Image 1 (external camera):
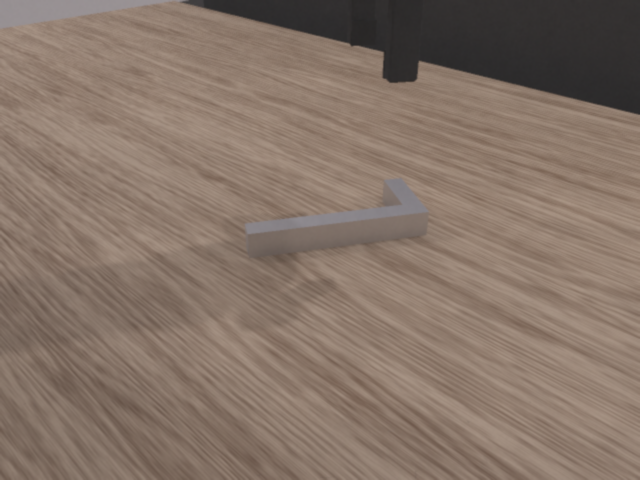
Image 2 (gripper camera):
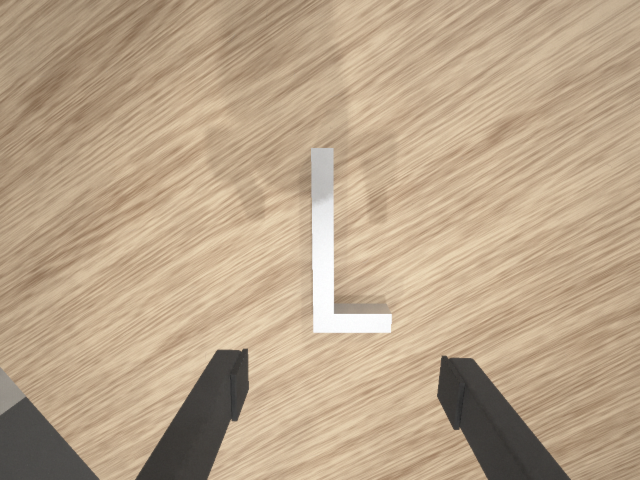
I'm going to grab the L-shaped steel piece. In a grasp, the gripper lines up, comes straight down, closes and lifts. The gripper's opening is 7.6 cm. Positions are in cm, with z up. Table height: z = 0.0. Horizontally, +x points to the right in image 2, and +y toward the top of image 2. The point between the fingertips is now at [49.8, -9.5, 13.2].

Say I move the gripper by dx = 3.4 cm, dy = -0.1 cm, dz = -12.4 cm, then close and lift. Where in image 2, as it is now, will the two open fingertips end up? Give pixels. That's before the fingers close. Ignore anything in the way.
[329, 277] and [427, 280]

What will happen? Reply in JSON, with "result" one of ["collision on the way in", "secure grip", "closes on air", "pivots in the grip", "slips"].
{"result": "collision on the way in"}
